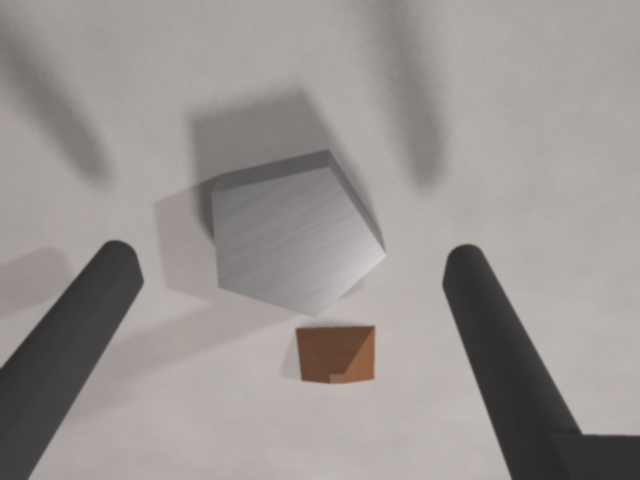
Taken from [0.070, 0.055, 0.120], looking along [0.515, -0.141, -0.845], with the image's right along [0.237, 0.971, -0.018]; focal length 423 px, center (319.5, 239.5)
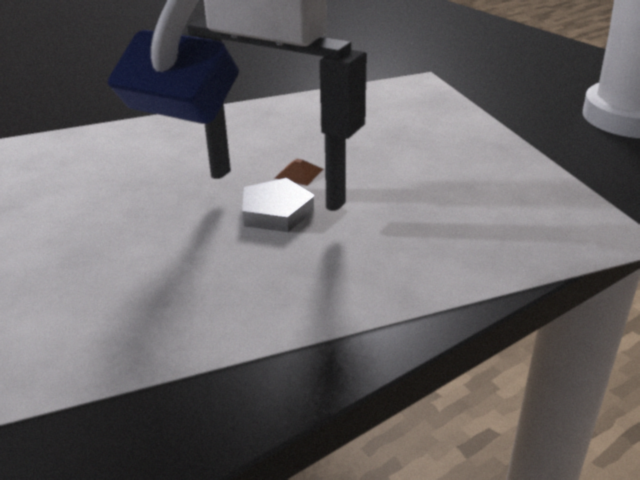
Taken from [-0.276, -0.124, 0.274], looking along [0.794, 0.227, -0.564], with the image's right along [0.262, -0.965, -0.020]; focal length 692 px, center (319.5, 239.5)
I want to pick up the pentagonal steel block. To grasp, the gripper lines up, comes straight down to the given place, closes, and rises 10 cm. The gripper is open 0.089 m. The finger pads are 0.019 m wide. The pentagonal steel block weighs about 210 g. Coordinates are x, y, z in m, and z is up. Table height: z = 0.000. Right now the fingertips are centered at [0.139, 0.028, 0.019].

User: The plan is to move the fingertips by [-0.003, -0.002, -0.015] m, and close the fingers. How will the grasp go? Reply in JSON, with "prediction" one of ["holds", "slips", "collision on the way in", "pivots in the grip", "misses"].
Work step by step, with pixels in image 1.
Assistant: Open fingertips: [148, 232] and [425, 235]
Their height above the table: 0.004 m
Way in: clear.
The fingers overlap it by 0.009 m from their tips.
Width at the pads: 0.051 m
Once gripped, the pads press on it head-on.
Weight: about 210 g
Center of mass: [293, 237], 0.002 m horizontally from the middle of where it's gripped
The pads can hold that.
Answer: {"prediction": "holds"}
